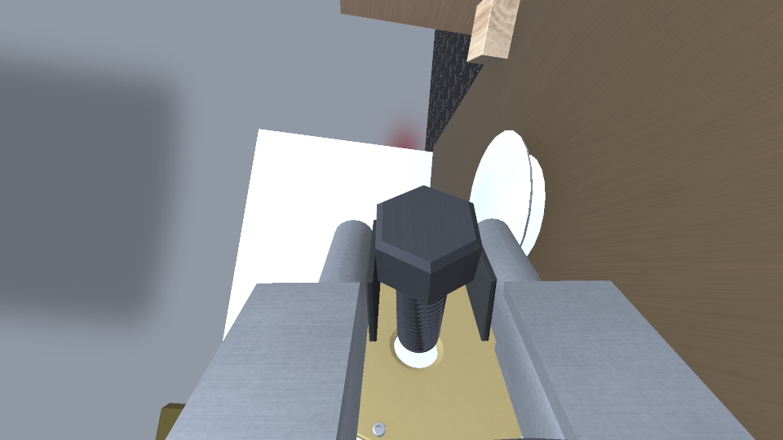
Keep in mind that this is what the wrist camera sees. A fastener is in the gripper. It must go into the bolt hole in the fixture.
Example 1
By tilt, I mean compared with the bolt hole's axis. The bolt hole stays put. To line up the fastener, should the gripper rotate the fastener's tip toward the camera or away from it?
Rotate the tip 14° toward the camera.
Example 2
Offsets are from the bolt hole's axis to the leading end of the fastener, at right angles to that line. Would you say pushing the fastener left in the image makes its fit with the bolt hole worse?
Yes
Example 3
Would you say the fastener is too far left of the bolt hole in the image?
Yes
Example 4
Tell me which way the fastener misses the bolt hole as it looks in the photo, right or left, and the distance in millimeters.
Left, 0.8 millimeters
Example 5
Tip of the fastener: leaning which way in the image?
Right
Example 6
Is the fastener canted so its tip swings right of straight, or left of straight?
Right
